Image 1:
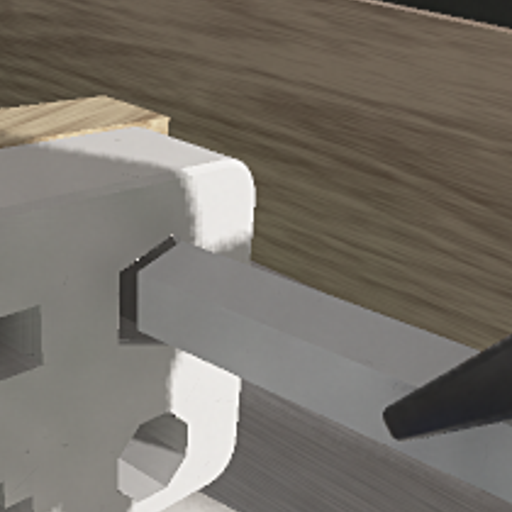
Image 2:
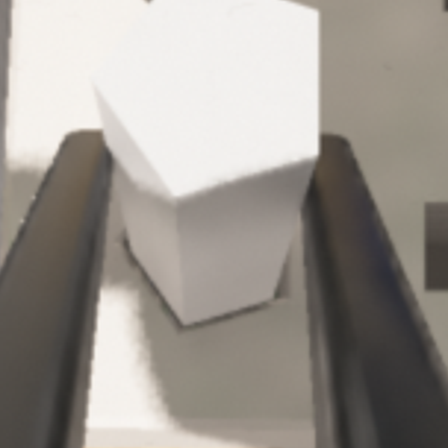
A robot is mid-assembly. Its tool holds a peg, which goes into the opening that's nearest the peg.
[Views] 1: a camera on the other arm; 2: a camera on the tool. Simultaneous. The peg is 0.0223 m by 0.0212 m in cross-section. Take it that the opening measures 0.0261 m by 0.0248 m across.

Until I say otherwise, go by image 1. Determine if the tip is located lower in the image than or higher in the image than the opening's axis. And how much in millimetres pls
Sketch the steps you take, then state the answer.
Tip at (170, 291), opening at (159, 295)
Gap along the axis ≈ 3.3 mm
Pushed straight in, it lands at (160, 286)
Its miss has a component of 8.3 px toward the top of the picture
Scale that way ≈ 4.39 px/mm
Offset = 8.3 / 4.39 = 1.9 mm
=> Higher, 1.9 mm

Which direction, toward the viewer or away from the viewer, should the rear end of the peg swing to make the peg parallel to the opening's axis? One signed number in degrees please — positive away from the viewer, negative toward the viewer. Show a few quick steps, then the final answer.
If it were straight, the peg would be seen about 49° from end-on
It's seen about 47° from end-on
Its rear end leans 49 - 47 = 2° toward the viewer, so its tip points away from the viewer
=> 2

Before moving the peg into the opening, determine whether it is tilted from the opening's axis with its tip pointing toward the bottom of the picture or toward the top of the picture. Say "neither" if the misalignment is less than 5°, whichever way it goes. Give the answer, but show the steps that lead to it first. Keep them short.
Tip at (170, 291)
50 mm back along its center line: (344, 363)
If it were straight, that would be at (346, 372)
The difference has a component of 7.4 px toward the top of the picture
At about 5.07 px/mm, that's 7.4 / 5.07 = 1.5 mm
Its rear end leans asin(1.5 / 50) = 2° that way, so its tip points toward the bottom of the picture
=> neither

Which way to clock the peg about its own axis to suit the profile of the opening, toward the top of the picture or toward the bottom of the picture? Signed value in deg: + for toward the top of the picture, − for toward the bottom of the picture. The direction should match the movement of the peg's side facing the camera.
0

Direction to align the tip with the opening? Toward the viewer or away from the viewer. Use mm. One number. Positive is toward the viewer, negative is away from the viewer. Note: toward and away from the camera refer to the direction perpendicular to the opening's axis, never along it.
-1.0
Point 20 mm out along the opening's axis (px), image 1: (223, 325)
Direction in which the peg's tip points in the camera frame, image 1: [-0.77, -0.33, 0.55]
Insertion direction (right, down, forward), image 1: [-0.78, -0.36, 0.51]
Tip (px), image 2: (209, 252)
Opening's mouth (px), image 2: (211, 243)
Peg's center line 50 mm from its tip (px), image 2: (212, 190)
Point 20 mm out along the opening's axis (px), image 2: (209, 214)
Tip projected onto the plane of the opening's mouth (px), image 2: (210, 257)

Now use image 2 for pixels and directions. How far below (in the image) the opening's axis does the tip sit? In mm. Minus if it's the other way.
2.2

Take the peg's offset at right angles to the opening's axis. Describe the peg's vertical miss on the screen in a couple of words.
Too far down
